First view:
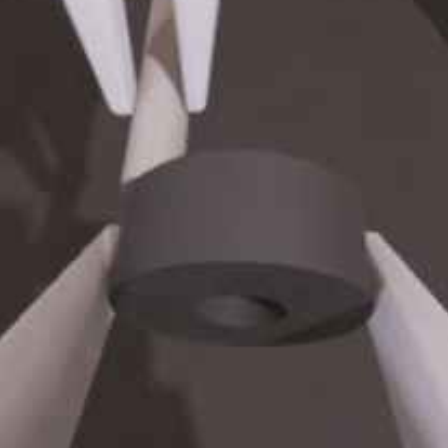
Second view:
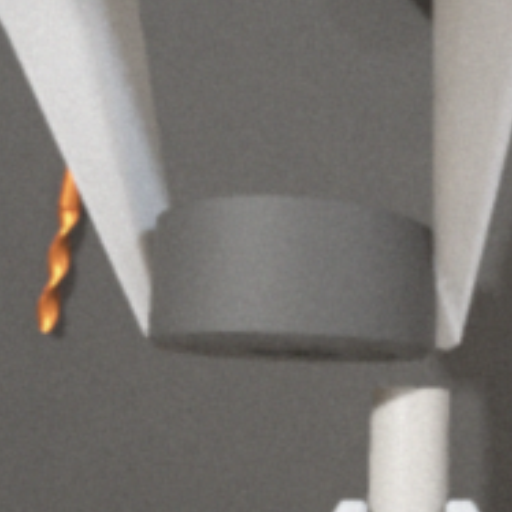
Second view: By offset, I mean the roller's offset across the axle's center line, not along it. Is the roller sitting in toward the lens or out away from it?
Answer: in

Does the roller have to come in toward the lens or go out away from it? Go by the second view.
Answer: out

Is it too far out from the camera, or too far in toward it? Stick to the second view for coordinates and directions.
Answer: Too far in toward the camera, 1.1 mm.

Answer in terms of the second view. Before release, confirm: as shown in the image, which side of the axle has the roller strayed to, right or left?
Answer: Left
